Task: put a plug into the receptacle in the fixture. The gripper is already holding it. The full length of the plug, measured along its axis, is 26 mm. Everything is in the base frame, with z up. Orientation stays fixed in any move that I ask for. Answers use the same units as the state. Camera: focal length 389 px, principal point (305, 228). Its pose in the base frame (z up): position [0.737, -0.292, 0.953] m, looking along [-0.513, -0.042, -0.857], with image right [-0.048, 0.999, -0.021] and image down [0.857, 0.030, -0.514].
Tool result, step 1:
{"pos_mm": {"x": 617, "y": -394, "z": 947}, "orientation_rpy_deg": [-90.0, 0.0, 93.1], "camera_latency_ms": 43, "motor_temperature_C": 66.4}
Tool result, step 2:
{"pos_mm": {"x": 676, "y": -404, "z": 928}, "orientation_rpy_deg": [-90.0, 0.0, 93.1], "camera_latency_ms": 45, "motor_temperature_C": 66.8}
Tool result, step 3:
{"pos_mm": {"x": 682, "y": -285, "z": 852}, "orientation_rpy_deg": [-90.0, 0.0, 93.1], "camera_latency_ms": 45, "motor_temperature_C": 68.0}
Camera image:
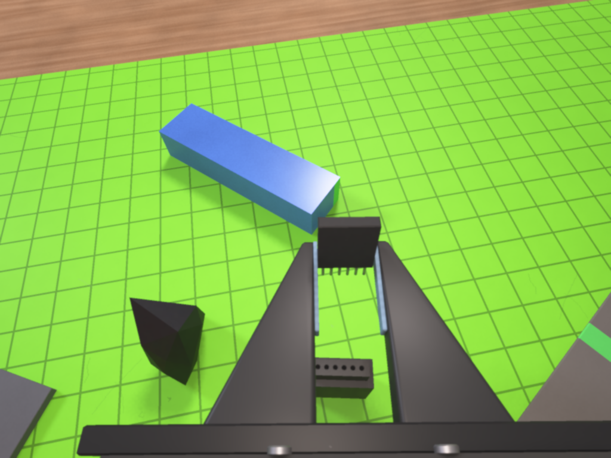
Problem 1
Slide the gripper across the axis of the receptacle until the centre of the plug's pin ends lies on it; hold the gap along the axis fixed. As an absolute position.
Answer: {"x": 709, "y": -286, "z": 852}

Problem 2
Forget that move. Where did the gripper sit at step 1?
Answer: {"x": 617, "y": -394, "z": 947}

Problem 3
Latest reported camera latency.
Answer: 45 ms
